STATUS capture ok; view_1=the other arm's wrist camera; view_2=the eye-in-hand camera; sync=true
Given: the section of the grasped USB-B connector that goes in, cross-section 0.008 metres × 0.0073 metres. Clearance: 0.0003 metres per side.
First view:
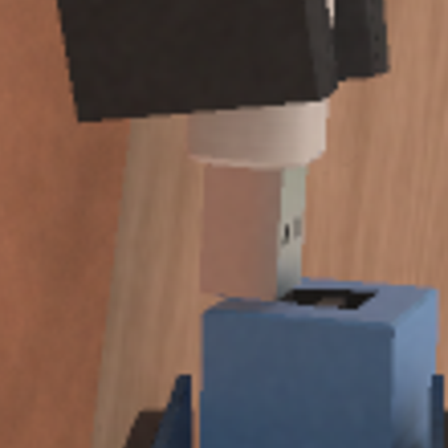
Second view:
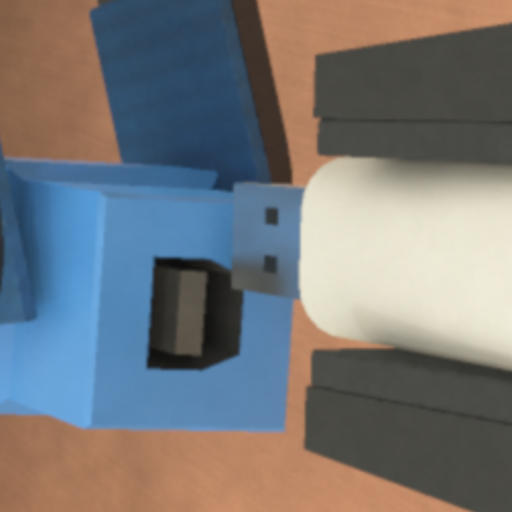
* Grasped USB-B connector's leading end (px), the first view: (248, 290)
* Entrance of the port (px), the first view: (325, 297)
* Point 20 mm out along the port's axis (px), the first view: (332, 79)
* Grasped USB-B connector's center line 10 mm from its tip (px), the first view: (254, 179)
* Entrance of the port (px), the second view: (196, 314)
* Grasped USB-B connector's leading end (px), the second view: (274, 236)
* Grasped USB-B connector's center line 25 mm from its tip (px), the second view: (482, 260)
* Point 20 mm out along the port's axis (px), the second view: (355, 354)
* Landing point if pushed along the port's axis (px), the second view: (264, 234)
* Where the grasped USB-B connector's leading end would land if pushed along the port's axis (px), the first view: (247, 305)

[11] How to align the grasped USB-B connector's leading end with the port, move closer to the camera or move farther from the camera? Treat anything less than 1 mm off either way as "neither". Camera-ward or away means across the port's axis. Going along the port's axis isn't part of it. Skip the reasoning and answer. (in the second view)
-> Closer

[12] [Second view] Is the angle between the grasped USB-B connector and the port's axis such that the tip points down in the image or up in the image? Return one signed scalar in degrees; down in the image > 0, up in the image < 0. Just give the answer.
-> 1

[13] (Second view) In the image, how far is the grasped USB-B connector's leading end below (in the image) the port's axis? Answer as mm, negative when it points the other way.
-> -7.1

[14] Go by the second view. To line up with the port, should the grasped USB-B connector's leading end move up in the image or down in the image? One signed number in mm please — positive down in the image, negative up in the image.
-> 7.1

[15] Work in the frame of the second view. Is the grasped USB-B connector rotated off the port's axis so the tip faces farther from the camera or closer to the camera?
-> Farther

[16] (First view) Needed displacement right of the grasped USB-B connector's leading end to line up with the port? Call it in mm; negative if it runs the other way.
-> 7.0

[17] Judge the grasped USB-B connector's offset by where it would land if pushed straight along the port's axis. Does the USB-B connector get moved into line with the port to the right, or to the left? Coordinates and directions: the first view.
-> right
